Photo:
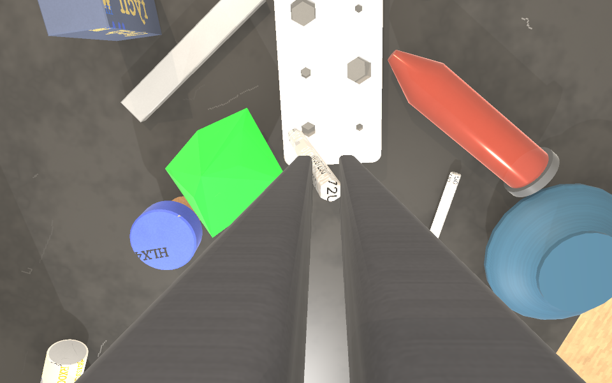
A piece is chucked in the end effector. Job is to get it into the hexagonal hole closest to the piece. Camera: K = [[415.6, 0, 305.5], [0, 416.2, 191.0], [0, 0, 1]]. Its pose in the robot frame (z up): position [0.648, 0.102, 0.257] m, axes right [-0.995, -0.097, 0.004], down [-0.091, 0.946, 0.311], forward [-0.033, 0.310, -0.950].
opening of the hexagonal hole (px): (308,129)
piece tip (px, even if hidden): (294,135)
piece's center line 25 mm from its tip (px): (302,147)
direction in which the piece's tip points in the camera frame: [-0.16, -0.33, 0.93]
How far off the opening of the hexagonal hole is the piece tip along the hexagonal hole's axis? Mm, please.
Hard to tell from nearly end-on: about 25 to 49 mm. A side view would settle it.
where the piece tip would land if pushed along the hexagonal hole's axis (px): (296,124)
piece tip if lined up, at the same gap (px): (309,141)
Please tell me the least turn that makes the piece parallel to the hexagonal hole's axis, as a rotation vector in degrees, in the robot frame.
[1, 9, 0]
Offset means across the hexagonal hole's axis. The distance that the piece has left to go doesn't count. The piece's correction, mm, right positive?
6.8 mm
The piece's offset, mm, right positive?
-6.8 mm
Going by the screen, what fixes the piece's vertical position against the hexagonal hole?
Bring it lower
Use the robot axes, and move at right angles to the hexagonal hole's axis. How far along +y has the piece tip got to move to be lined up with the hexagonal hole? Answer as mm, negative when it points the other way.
+2.4
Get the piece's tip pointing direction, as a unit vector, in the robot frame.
[0.16, -0.01, -0.99]
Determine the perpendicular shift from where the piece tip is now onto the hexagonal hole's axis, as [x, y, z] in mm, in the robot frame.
[-7.0, 2.4, 0.0]
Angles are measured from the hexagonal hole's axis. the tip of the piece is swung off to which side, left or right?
left
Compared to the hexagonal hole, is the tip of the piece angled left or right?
Left.
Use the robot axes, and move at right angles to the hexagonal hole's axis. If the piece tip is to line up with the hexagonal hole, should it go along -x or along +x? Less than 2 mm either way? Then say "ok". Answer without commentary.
-x
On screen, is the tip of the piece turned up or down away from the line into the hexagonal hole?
up
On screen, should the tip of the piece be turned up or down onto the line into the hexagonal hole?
down
